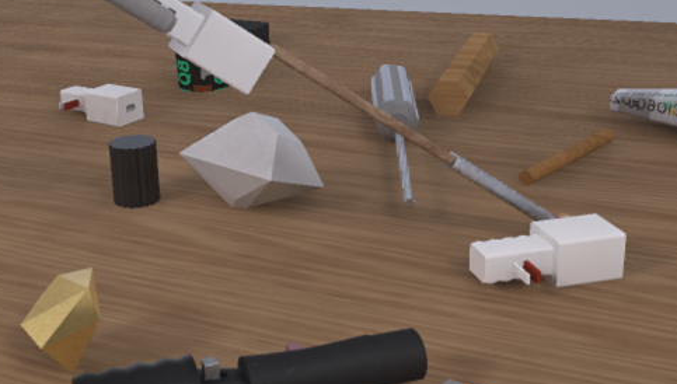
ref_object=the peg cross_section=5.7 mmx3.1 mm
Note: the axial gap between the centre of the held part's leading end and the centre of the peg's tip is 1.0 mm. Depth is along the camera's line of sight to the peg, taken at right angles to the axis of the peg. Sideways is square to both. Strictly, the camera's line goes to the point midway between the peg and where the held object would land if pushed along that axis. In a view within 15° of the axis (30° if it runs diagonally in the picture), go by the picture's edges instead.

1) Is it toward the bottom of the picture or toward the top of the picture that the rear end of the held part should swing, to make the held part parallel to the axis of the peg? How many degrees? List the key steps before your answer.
Leading end at (251, 66)
20 mm back along its center line: (191, 29)
If it were straight, that would be at (191, 30)
The difference has a component of 0.9 px toward the top of the picture
At about 3.84 px/mm, that's 0.9 / 3.84 = 0.2 mm
Its rear end leans asin(0.2 / 20) = 1° that way, so its leading end points toward the bottom of the picture
Answer: 1 degree down

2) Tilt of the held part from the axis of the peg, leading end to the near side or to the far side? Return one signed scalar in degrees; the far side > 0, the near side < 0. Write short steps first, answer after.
Leading end at (251, 66)
20 mm back along its center line: (191, 29)
If it were straight, that would be at (191, 30)
The difference has a component of 0.3 px to the far side
At about 1.3 px/mm, that's 0.3 / 1.3 = 0.2 mm
Its rear end leans asin(0.2 / 20) = 1° that way, so its leading end points to the near side
Answer: -1

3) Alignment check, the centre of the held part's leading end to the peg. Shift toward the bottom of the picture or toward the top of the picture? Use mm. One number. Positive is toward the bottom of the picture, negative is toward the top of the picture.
-6.9

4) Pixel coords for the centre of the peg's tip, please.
(271, 48)

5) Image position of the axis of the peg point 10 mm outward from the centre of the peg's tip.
(241, 30)

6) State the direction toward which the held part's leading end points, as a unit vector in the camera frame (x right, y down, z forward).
[0.80, 0.45, 0.41]

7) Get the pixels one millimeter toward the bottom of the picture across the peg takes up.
3.8

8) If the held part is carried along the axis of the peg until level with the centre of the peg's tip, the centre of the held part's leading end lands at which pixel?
(254, 68)

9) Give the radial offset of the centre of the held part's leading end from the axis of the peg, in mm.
7.3
